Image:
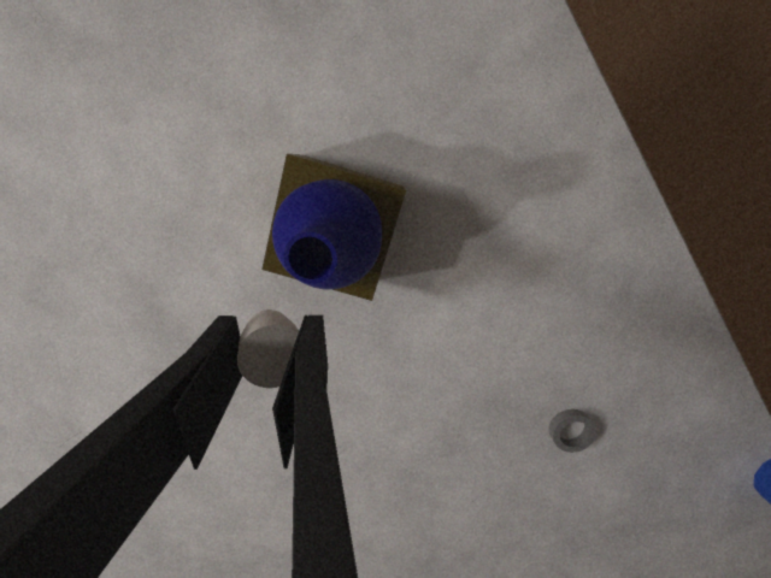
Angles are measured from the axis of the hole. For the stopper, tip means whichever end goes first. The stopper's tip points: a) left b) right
a
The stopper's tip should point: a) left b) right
b
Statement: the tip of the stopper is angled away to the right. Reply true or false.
false
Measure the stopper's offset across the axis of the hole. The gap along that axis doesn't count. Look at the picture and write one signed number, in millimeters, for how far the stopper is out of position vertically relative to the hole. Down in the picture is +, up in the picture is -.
+15 mm
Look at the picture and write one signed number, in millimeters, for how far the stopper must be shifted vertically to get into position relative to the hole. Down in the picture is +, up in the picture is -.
-15 mm
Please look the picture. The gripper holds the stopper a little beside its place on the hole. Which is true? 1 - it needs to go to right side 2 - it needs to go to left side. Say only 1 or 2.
1
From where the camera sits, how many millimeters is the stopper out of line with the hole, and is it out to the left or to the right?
7 mm, to the left
